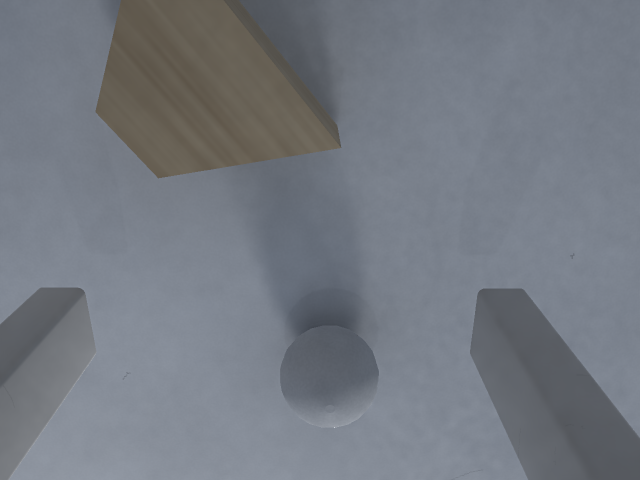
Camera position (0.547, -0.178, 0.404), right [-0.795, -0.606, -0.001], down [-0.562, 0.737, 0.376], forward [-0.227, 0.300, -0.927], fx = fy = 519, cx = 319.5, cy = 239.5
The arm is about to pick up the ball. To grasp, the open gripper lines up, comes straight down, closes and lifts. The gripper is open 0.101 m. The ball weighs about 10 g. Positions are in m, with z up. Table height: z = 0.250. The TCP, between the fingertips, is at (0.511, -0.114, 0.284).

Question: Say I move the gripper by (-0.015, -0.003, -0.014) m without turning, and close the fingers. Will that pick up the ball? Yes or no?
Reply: No

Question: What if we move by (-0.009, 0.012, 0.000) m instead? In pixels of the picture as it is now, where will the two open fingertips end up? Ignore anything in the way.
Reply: (102, 367) and (467, 368)

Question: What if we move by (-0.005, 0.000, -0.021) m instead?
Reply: (135, 293) and (465, 293)
